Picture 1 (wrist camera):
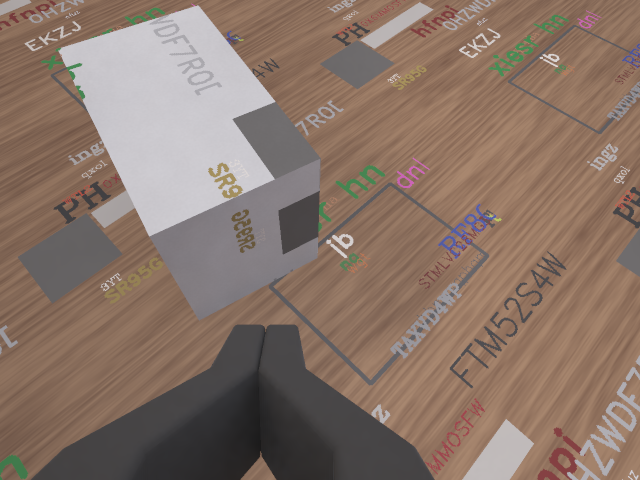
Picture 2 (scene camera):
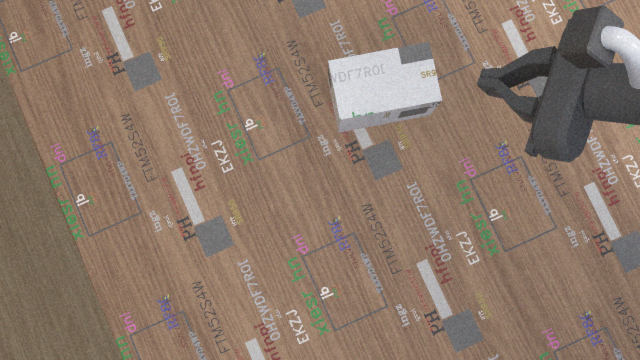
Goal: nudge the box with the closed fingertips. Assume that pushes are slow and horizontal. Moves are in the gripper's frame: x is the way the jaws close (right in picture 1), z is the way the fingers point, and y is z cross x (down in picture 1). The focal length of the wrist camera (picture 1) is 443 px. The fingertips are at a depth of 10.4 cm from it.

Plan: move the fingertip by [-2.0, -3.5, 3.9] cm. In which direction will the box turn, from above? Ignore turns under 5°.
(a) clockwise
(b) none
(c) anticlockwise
b

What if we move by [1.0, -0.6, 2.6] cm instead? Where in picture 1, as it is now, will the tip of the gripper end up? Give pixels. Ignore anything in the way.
[308, 297]

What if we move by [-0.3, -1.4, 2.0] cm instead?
[261, 280]

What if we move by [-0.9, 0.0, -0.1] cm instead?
[228, 369]

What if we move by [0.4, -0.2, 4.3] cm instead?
[291, 289]

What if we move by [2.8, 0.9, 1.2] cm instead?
[378, 369]
